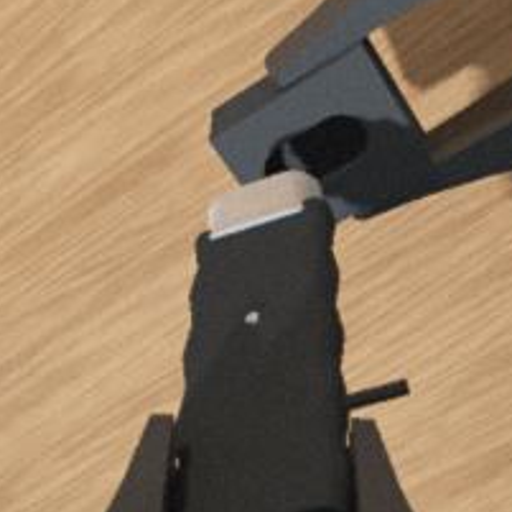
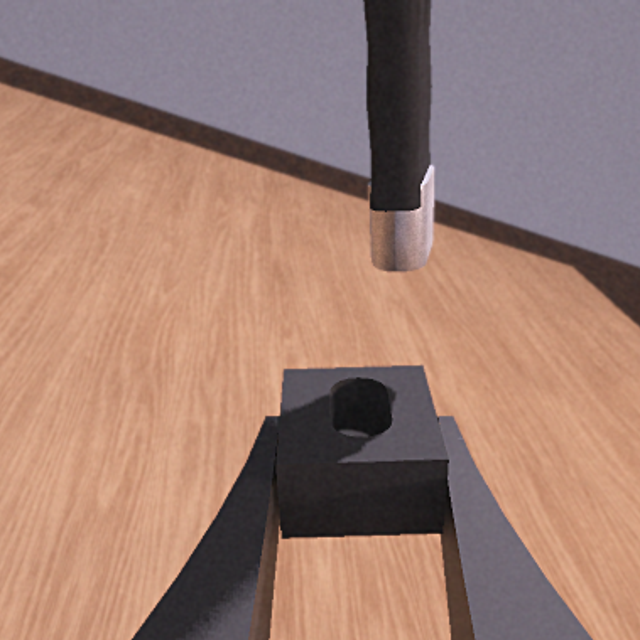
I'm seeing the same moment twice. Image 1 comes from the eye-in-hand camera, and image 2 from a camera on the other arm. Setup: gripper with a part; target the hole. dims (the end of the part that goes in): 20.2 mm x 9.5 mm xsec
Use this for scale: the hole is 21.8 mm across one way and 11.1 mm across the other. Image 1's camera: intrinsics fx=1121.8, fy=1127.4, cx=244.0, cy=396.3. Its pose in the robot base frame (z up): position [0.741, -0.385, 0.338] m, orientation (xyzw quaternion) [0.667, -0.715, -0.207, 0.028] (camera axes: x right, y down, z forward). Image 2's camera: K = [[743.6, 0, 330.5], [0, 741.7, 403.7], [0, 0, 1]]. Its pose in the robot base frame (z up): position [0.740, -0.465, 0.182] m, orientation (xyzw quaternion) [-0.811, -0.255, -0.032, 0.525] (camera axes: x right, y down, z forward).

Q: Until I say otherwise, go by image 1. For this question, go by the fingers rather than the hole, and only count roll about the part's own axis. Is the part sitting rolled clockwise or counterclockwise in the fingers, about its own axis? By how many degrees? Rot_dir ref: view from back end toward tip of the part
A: counterclockwise, 21 degrees
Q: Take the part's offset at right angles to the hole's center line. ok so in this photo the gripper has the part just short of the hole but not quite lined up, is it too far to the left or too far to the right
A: too far to the left
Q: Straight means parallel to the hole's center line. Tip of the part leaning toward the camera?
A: Yes
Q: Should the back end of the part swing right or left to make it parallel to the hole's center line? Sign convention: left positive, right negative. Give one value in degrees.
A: 0
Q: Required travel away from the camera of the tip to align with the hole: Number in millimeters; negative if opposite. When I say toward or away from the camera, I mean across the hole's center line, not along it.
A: 3.8
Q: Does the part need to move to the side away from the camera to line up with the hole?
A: Yes
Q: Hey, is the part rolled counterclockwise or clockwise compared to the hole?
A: clockwise
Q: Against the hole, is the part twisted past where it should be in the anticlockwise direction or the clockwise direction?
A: clockwise
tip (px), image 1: (265, 203)
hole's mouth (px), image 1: (315, 156)
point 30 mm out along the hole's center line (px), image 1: (321, 229)
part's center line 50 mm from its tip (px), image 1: (262, 383)
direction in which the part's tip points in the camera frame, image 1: [0.02, -0.62, 0.78]
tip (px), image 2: (403, 254)
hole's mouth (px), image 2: (360, 405)
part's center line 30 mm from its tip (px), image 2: (400, 67)
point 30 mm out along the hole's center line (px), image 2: (359, 249)
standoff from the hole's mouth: 26.9 mm
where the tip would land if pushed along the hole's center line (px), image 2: (399, 387)
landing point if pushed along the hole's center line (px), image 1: (265, 140)
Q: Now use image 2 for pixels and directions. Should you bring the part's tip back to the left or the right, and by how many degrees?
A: The left, 2°
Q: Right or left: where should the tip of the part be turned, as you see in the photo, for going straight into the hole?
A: left
